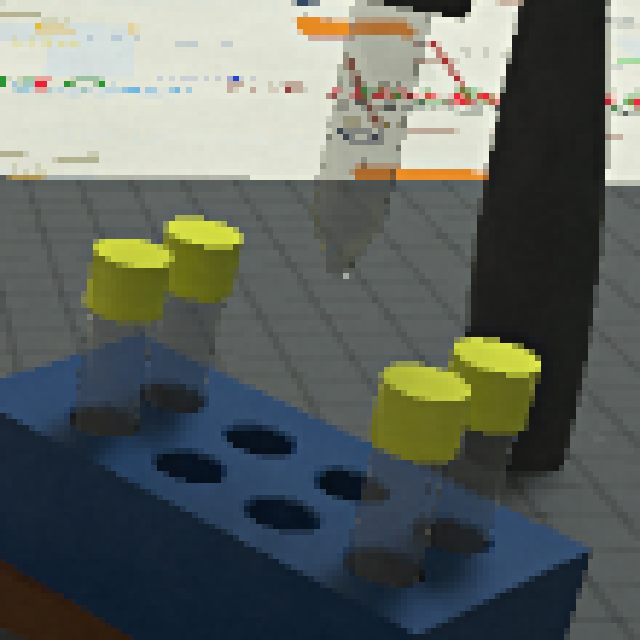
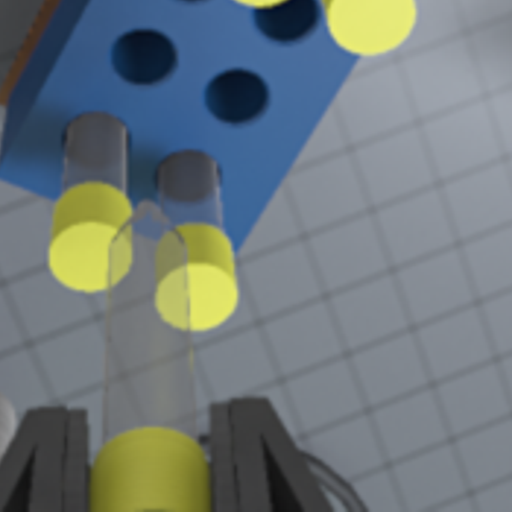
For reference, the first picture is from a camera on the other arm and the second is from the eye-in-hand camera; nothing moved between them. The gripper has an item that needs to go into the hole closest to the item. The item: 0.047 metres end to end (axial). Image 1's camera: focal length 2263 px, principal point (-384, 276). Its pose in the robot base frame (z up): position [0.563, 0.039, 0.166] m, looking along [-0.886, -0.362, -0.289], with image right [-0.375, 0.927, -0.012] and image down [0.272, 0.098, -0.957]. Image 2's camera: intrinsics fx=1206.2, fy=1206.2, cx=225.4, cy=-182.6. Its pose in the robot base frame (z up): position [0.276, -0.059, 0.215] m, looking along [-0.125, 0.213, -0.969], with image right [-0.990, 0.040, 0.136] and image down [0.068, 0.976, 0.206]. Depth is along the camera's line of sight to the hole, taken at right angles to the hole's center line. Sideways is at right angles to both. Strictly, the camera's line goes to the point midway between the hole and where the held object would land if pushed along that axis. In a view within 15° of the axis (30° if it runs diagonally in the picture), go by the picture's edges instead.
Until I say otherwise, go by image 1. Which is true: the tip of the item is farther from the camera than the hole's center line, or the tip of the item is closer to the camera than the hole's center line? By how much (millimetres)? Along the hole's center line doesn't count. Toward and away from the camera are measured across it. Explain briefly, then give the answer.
Image 1: tip at (335, 273), hole at (282, 513)
Image 2: tip at (147, 208), hole at (143, 59)
Let g be the gap along the axis, d the offset away from image 1's camera, and s the offset to the right in image 1
s ≈ 0.0 mm
In image 1 it looks 31.6 mm out along the axis: 0.9 g + 0.44 d = 31.6
In image 2 it looks 0.2 mm across the axis (right is positive): 1.0 d + 0.07 s = 0.2
Solving: g = 35.0 mm, d = 0.2 mm
Final answer: 0.2 mm farther
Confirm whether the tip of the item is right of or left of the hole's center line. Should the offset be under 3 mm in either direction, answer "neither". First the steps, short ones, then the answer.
Tip at (335, 273), hole at (282, 513)
Gap along the axis ≈ 35.2 mm
Pushed straight in, it lands at (283, 512)
Its miss has a component of 0.0 px right
Scale that way ≈ 7.77 px/mm
Offset = 0.0 / 7.77 = 0.0 mm
Final answer: neither
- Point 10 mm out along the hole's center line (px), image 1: (297, 447)
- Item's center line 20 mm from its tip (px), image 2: (148, 327)
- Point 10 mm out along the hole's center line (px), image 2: (143, 95)
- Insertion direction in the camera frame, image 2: [-0.07, -0.33, 0.94]
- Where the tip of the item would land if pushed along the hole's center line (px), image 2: (144, 58)
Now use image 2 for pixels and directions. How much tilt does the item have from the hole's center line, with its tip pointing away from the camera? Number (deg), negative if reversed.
0
